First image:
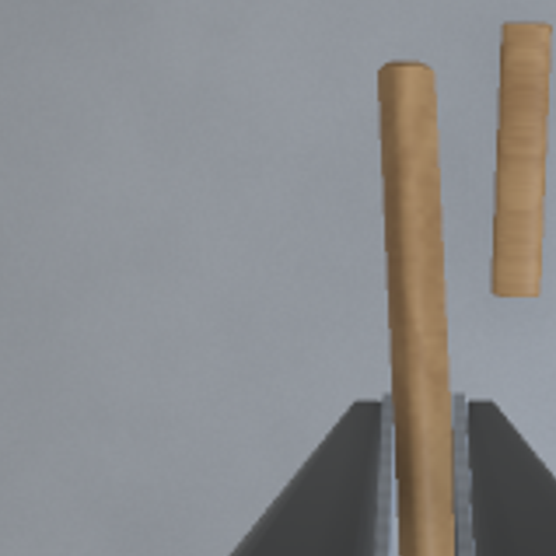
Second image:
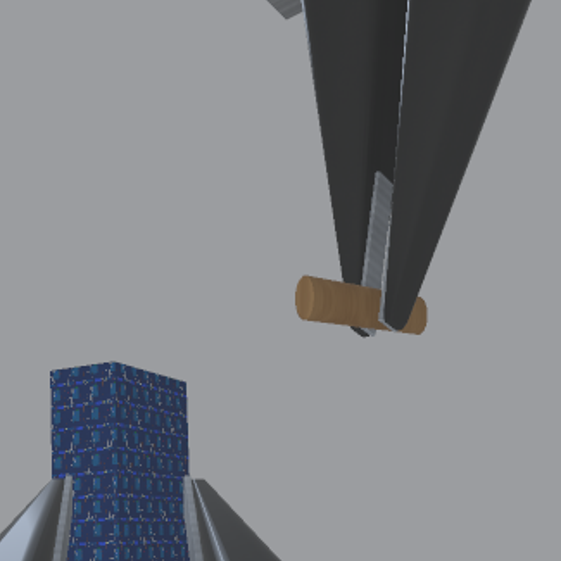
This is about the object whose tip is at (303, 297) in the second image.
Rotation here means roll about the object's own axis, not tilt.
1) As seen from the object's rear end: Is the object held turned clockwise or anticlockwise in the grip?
anticlockwise
